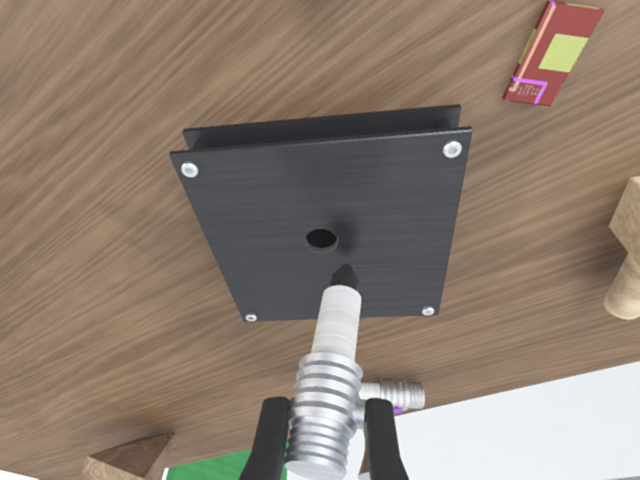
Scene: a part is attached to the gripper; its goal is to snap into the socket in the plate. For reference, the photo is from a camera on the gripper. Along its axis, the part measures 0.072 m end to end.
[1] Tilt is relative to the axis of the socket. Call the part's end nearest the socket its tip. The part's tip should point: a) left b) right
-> a
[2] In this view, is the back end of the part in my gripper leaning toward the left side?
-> Yes
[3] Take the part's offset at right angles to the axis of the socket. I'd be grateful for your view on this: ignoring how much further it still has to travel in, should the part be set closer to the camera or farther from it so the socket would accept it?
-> closer
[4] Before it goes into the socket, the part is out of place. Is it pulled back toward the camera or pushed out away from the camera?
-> Pushed out
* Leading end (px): (346, 268)
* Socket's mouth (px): (321, 241)
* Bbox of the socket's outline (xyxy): [305, 229, 337, 252]
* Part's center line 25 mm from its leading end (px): (338, 320)
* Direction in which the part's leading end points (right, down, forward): [0.17, -0.69, 0.71]
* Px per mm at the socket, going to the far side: 1.8
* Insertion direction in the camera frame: [0.03, -0.70, 0.71]
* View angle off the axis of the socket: 44.7°
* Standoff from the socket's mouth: 4.6 mm
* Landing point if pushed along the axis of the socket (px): (346, 259)
